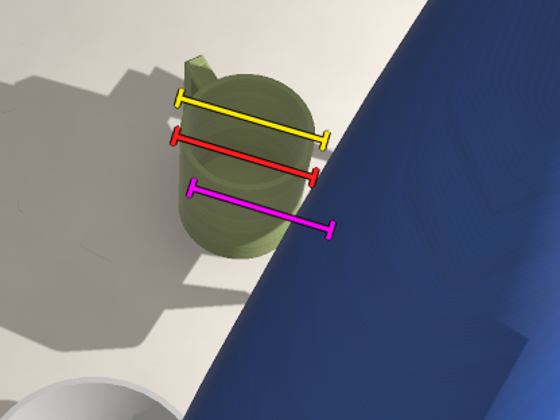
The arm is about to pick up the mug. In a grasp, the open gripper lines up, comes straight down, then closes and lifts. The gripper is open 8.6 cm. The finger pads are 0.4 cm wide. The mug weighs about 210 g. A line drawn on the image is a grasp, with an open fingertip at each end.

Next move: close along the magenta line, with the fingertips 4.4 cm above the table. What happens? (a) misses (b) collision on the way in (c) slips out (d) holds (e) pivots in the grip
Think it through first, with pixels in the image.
Open fingertips: (191, 187) and (330, 230)
Way in: a finger hits the mug at (191, 150).
Answer: b
